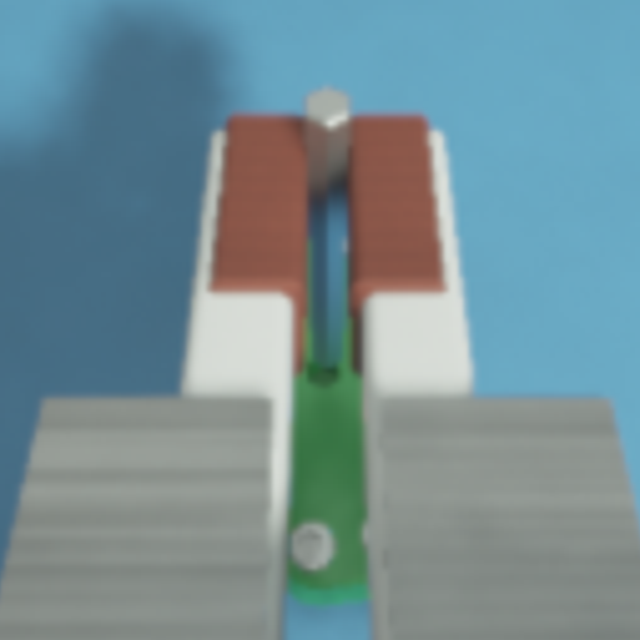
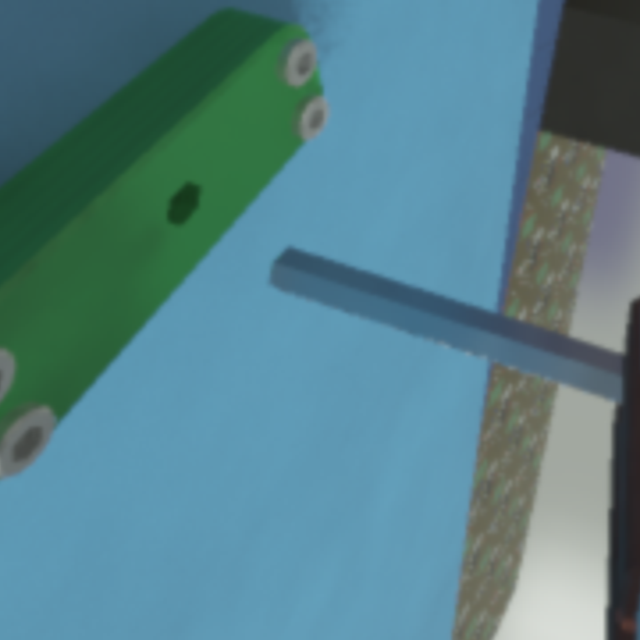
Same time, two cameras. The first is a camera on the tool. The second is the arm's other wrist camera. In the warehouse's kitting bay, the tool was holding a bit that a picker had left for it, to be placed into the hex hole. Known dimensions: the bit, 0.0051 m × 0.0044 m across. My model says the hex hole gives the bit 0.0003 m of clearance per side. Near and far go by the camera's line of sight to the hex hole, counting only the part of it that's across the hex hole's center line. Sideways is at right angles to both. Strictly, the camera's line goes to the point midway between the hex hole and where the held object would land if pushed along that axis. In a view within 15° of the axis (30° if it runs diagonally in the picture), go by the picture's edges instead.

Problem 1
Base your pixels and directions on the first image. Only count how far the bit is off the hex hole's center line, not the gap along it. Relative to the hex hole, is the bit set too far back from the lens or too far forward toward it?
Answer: Too far forward toward the lens, 3.5 mm.
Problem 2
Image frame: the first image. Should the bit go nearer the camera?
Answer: No
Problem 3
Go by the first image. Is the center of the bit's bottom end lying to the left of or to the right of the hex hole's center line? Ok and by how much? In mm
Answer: 0.6 mm right
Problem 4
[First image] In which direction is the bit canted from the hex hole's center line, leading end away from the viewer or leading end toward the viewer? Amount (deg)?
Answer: 0 degrees
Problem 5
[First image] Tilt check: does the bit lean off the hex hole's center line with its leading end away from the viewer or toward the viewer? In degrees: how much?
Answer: 0 degrees
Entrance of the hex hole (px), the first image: (323, 371)
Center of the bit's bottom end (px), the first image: (327, 352)
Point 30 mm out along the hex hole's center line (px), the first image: (322, 285)
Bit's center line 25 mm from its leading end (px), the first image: (327, 272)
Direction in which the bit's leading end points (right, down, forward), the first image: [0.00, 0.61, 0.79]
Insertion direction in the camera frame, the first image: [0.00, 0.61, 0.79]
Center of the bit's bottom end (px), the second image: (280, 267)
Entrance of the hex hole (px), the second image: (184, 203)
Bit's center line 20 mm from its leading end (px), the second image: (443, 320)
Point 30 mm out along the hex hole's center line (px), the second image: (412, 276)
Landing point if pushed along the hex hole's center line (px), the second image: (162, 228)
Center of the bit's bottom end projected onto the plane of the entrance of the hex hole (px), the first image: (327, 393)
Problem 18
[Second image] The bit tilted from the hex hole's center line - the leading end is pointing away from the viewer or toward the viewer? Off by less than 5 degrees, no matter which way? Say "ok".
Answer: ok
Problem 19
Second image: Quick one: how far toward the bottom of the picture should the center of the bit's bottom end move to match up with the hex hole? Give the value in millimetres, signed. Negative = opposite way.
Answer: -3.2
